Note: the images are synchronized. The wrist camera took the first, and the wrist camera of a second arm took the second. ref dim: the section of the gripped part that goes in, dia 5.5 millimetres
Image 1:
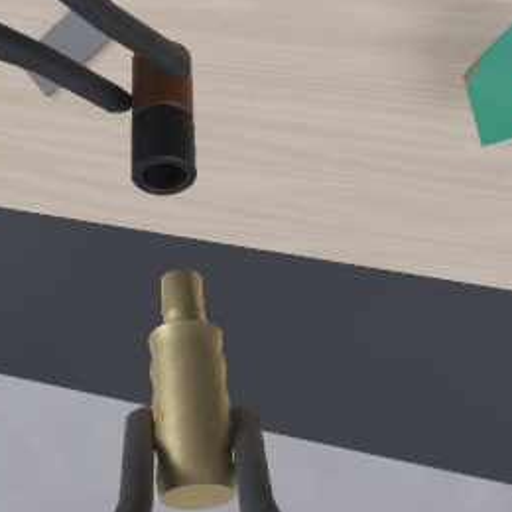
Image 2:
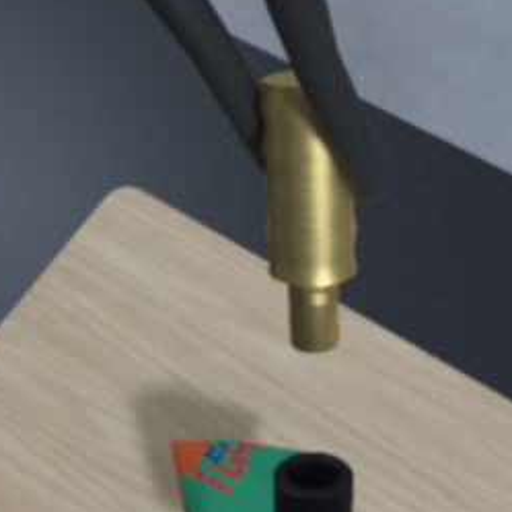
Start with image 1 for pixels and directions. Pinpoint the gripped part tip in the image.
(181, 278)
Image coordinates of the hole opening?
(163, 178)
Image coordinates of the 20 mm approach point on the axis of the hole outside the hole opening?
(165, 302)
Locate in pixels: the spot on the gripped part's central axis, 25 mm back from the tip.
(195, 461)
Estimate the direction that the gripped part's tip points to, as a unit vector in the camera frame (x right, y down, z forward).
[-0.08, -0.77, 0.63]
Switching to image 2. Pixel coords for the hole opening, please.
(313, 472)
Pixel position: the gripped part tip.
(314, 343)
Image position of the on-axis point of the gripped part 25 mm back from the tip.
(308, 120)
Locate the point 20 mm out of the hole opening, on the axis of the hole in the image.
(314, 316)
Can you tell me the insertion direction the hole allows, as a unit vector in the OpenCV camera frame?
[0.00, 0.89, 0.45]
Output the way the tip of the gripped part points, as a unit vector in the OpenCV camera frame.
[0.03, 0.90, 0.43]
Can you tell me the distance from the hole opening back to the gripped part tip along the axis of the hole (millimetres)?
15.0 mm
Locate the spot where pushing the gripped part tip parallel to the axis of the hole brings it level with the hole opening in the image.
(313, 455)
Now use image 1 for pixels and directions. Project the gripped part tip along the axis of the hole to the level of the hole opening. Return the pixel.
(178, 188)
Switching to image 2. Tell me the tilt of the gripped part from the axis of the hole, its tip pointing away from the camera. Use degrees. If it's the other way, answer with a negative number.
-1
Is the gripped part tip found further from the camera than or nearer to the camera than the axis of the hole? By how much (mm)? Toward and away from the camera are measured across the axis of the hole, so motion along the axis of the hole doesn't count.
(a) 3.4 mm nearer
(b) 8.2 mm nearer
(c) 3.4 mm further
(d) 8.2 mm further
c
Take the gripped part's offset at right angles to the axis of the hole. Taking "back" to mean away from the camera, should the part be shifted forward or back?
forward
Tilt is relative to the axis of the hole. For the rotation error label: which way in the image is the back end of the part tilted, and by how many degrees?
Left, 2°
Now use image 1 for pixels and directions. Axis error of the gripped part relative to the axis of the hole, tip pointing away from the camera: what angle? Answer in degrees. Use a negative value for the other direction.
0
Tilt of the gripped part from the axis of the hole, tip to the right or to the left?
Left
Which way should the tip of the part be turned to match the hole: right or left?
Right
